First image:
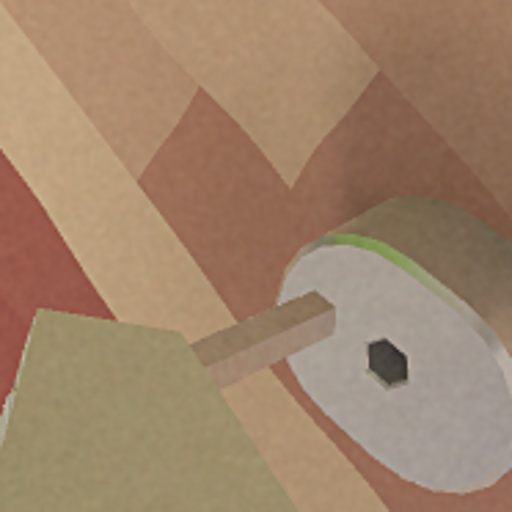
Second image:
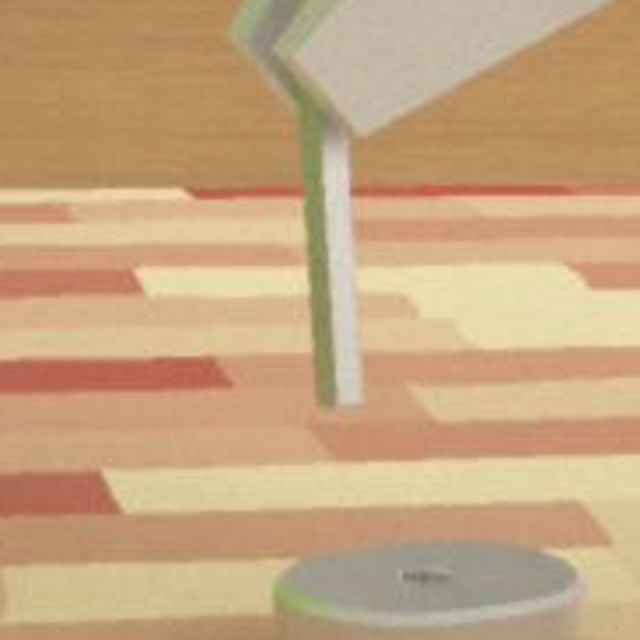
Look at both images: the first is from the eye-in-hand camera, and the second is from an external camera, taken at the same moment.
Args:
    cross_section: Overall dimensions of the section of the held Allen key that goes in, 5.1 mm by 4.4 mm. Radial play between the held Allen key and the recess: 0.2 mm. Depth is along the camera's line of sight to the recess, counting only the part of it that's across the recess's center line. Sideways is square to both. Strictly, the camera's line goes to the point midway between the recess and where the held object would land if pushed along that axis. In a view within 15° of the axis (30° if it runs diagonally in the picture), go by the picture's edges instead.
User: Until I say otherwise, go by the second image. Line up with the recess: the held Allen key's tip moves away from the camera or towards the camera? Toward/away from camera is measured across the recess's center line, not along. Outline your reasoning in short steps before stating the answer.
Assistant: The second image: tip at [339, 406], recess at [426, 575]
The first image: tip at [316, 315], recess at [385, 363]
Let g be the gap along the axis, d the offset away from the second image's camera, and s the offset to the right in the second image
s ≈ -8.7 mm
In the second image it looks 16.3 mm out along the axis: 0.96 g + 0.28 d = 16.3
In the first image it looks 2.5 mm out along the axis: 0.69 g - 0.71 d + 0.12 s = 2.5
Solving: g = 14.4 mm, d = 9.0 mm
Answer: towards
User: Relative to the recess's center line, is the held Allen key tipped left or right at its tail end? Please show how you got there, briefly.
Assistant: Tip at [339, 406]
20 mm back along its center line: [327, 201]
If it were straight, that would be at [343, 203]
The difference has a component of 16.7 px left
At about 10.34 px/mm, that's 16.7 / 10.34 = 1.6 mm
Its tail end leans asin(1.6 / 20) = 5° that way, so its tip points right
Answer: left
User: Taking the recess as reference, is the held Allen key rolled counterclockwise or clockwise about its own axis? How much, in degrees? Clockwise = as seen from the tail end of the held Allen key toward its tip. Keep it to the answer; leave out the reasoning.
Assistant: clockwise, 1 degree
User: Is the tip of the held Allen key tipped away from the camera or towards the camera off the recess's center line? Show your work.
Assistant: If it were straight, the held Allen key would be seen about 77° from end-on
It's seen about 87° from end-on
Its tail end leans 87 - 77 = 10° away from the camera, so its tip points towards the camera
Answer: towards
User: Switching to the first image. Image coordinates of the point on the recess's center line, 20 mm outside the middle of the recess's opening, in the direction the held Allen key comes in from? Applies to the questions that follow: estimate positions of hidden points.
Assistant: [265, 445]
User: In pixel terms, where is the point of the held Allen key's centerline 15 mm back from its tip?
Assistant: [225, 357]
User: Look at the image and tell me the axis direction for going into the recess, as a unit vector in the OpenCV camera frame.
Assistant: [0.74, -0.30, 0.60]
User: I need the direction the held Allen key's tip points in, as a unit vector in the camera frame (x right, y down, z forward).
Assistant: [0.68, -0.15, 0.71]
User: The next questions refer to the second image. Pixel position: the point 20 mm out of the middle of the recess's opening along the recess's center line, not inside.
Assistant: [431, 372]
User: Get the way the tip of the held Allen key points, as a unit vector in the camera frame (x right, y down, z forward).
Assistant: [0.06, 1.00, 0.06]
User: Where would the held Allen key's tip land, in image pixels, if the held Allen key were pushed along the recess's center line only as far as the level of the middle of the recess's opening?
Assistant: [337, 547]
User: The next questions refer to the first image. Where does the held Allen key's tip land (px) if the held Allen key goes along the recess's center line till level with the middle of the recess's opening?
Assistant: [402, 261]
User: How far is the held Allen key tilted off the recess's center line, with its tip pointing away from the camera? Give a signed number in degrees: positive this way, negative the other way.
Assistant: 10
